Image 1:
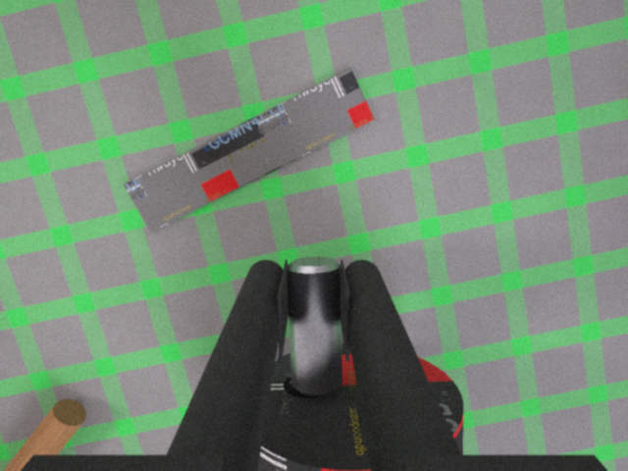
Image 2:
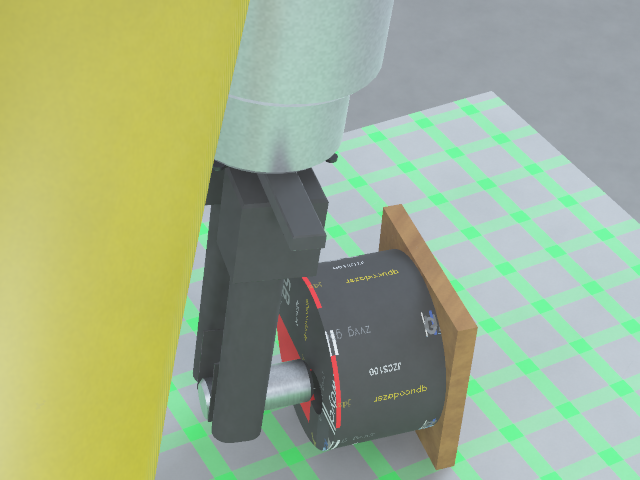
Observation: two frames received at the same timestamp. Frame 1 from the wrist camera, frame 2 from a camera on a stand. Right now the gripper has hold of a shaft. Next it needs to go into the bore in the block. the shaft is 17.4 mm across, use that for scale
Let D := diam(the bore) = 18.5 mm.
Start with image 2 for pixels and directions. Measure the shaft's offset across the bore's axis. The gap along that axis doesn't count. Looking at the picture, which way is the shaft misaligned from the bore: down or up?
Up
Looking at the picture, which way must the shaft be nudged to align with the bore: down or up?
Down
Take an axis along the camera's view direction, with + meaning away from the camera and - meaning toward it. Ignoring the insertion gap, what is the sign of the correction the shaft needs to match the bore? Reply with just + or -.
+
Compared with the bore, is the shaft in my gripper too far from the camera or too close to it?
It's too close to the camera.
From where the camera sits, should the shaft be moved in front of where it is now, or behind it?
behind
